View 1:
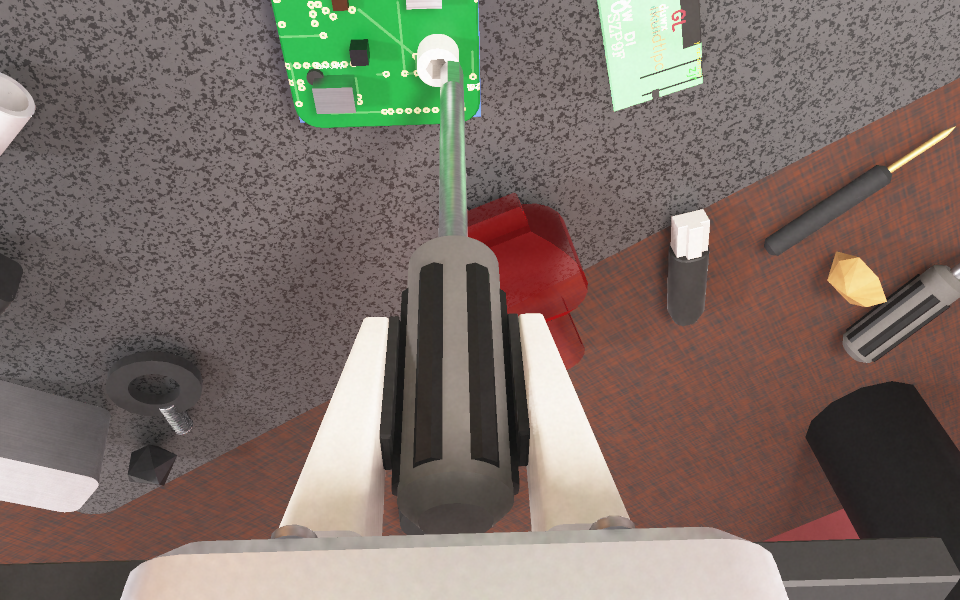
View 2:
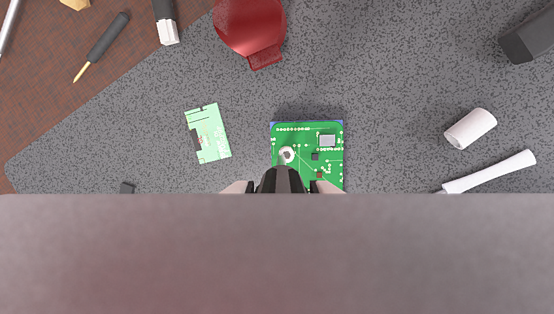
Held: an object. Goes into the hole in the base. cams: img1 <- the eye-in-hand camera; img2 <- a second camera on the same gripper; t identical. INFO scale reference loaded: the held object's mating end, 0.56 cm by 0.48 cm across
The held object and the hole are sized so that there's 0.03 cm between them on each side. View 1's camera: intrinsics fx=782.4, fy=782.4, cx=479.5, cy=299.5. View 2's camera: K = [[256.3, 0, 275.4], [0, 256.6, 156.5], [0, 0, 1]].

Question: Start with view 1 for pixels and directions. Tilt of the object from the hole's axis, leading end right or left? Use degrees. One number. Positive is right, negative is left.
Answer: 0
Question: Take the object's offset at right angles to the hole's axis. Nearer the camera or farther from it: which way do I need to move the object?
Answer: Farther from it.
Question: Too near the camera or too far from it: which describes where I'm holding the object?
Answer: Too near the camera.
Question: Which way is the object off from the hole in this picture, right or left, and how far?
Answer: Right, 3 mm
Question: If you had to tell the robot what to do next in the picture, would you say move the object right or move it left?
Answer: I'd say move it left.
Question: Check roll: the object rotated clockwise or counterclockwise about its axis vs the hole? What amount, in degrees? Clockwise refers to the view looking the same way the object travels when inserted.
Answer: Clockwise, 11 deg
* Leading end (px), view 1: (451, 69)
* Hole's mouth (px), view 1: (438, 69)
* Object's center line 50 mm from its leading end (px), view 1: (453, 201)
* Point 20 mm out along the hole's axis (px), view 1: (437, 115)
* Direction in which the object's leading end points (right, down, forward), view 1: [-0.03, -0.73, 0.69]
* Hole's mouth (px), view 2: (286, 155)
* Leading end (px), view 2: (281, 157)
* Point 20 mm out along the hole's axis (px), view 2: (287, 160)
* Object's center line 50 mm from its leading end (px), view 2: (281, 174)
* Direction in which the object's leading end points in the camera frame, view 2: [0.02, -0.16, 0.99]
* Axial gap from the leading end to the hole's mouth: 2 mm
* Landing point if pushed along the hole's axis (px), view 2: (281, 156)
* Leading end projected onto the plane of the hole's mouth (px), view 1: (451, 65)
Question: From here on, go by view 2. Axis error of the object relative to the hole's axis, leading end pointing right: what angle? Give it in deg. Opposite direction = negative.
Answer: 0
